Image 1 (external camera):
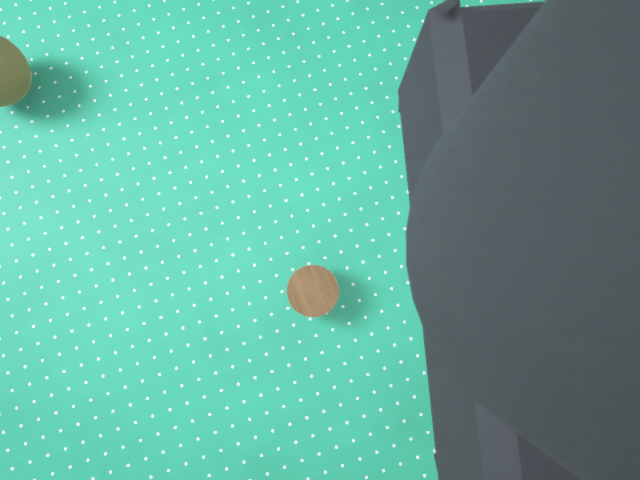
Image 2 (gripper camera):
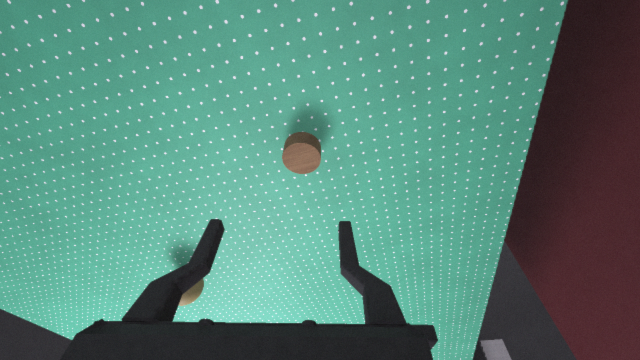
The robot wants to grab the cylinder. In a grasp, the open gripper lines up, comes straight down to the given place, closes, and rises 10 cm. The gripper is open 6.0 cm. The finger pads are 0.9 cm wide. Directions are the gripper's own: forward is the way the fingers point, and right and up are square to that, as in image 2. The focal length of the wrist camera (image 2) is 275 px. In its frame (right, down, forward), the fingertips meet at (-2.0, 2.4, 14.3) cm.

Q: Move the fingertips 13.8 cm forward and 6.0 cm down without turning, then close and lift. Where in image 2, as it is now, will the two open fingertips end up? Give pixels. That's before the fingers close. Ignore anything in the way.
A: (272, 159) and (329, 160)

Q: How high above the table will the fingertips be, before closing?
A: 1.3 cm

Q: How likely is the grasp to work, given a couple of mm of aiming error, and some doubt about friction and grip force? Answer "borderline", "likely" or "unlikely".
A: likely
